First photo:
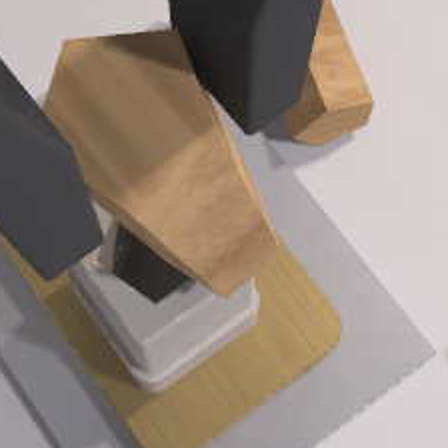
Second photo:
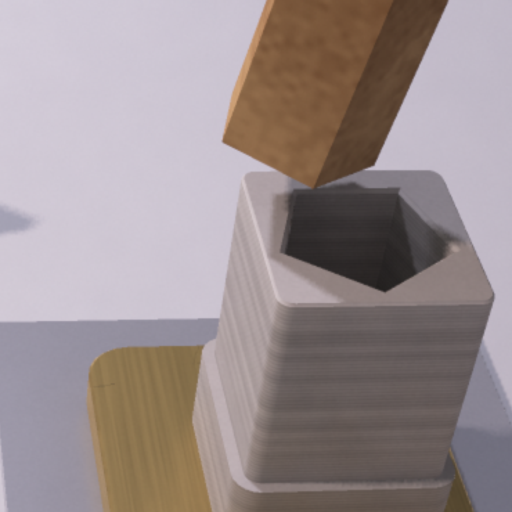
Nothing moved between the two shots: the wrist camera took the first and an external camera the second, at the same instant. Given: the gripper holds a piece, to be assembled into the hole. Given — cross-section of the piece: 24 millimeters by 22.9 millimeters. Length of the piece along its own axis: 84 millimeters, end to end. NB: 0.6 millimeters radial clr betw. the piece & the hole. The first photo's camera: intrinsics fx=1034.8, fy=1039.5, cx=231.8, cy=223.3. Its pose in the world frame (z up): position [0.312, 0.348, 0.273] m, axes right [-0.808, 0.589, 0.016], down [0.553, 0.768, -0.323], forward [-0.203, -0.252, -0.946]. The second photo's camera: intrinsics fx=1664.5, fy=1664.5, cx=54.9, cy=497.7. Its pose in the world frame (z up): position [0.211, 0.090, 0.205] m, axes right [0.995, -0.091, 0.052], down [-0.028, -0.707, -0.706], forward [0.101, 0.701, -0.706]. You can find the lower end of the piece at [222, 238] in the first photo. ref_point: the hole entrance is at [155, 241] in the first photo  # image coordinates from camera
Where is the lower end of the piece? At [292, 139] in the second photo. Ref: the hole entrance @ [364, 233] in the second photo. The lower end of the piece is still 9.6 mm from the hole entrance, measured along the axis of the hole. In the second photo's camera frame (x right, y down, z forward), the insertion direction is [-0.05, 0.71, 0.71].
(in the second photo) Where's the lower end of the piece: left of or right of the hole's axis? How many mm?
left, 12.9 mm

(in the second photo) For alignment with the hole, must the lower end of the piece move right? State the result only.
yes

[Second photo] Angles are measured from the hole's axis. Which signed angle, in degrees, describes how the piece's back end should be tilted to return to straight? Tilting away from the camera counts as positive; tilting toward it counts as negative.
-4°

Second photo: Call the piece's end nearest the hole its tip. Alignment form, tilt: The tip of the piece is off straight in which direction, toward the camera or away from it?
The tip is off straight by 4° toward the camera.

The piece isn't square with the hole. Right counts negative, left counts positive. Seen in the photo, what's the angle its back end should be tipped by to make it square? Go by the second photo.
11°

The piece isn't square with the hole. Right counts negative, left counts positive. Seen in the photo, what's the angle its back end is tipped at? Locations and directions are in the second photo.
-11°

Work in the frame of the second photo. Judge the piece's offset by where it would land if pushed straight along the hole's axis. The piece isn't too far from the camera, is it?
Yes, it is.

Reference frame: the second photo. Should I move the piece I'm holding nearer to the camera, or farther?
I should move it nearer.

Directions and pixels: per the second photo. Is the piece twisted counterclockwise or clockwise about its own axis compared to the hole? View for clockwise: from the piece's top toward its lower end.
counterclockwise
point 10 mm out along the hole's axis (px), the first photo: [153, 226]
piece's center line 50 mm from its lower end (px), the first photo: [175, 177]
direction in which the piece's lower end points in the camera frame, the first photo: [0.14, 0.20, 0.97]
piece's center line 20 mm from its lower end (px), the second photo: [342, 17]
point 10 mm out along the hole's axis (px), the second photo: [376, 175]
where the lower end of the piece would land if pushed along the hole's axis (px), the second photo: [283, 193]
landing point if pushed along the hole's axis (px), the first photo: [222, 252]

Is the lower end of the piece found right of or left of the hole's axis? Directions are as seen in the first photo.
right

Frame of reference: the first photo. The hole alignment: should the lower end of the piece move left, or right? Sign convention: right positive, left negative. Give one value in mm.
-14.0
